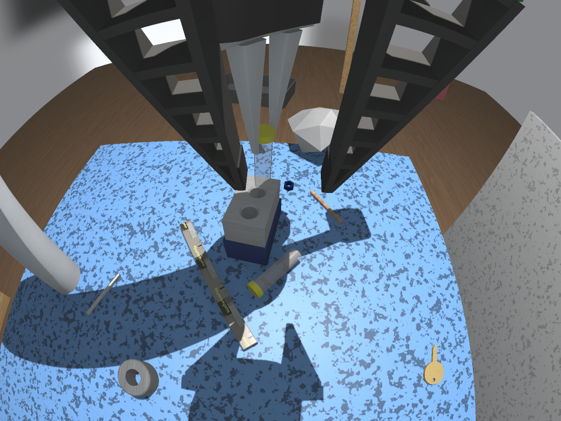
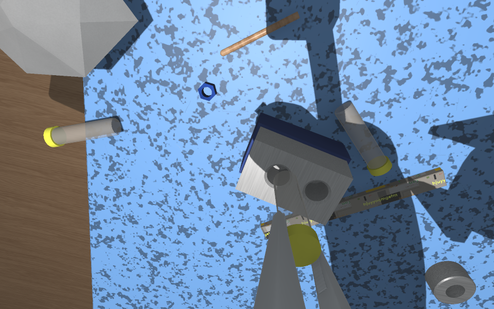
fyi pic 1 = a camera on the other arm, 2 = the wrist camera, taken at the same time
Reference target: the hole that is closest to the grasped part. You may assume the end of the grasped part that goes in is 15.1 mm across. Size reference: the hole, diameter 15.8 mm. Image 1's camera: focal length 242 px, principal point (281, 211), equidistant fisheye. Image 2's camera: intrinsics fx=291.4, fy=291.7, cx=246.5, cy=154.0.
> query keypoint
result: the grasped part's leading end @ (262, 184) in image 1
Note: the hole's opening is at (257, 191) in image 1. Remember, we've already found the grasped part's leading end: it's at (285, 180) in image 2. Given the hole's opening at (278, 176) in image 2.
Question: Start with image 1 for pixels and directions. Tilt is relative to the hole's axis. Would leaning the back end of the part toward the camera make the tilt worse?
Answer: Yes
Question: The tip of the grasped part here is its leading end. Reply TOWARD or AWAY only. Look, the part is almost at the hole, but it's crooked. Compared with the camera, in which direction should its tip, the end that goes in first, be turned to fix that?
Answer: TOWARD
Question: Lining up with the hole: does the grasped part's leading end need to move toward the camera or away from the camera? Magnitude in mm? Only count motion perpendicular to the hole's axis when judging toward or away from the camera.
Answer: away, 4.7 mm
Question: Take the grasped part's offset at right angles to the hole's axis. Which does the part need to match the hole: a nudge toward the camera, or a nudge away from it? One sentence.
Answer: It needs a nudge away from the camera.
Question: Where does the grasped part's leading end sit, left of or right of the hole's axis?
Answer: right
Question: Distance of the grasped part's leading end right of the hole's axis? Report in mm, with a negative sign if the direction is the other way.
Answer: 5.2
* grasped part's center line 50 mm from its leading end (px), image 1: (263, 143)
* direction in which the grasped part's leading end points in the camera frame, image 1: [-0.07, 0.57, 0.82]
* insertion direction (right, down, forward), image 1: [-0.05, 0.68, 0.73]
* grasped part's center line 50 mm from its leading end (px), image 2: (295, 230)
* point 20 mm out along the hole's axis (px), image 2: (276, 191)
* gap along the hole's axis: 14.1 mm
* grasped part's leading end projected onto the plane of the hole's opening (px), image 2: (286, 171)
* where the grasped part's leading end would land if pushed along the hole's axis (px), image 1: (262, 194)
